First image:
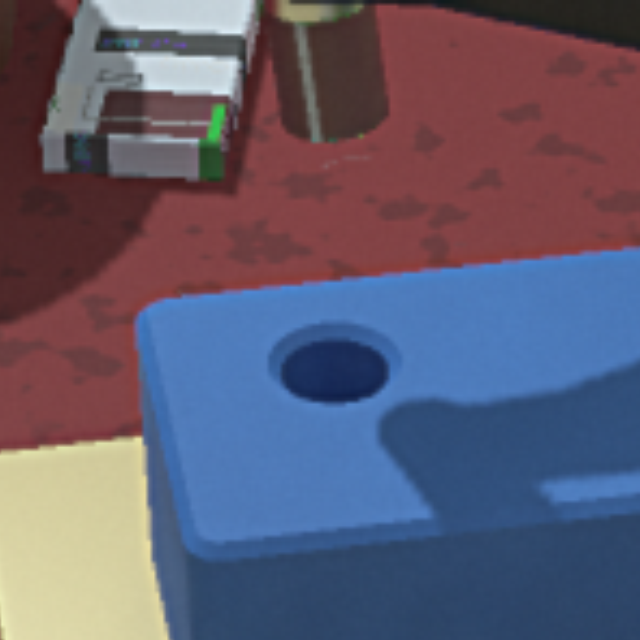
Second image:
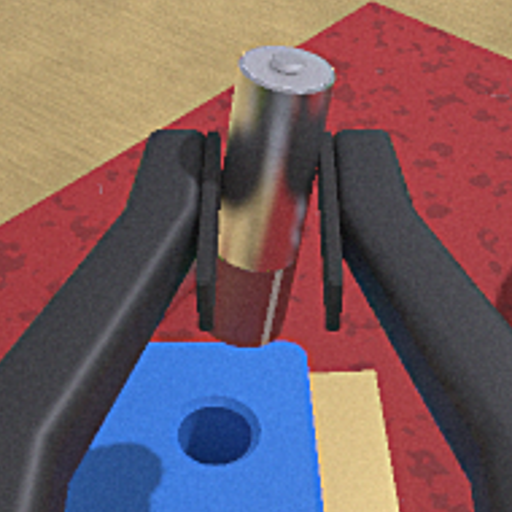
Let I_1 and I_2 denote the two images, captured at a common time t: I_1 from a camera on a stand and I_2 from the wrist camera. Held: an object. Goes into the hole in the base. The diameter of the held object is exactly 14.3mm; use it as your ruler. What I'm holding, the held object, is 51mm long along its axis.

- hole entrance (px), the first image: (334, 362)
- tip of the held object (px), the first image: (335, 117)
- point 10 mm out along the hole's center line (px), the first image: (332, 301)
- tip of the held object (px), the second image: (242, 320)
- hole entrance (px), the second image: (214, 430)
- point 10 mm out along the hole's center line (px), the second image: (214, 401)
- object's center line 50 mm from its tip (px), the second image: (287, 66)
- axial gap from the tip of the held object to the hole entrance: 35 mm
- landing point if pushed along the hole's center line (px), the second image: (239, 437)
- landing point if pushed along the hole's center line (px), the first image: (341, 339)
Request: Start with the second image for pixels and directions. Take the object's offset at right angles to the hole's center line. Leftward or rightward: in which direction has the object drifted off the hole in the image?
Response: Rightward
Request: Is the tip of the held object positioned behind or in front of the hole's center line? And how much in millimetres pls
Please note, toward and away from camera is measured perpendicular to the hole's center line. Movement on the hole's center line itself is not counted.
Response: in front, 2 mm
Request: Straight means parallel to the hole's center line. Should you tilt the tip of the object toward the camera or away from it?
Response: away
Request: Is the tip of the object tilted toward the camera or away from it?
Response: toward
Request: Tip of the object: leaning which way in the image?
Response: Left
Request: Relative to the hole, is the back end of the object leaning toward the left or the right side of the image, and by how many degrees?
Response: Toward the right side, 7 degrees
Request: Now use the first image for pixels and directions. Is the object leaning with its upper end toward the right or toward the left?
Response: Its upper end is leaning toward the left.
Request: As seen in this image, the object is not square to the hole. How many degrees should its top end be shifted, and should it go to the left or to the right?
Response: 6 degrees, to the right
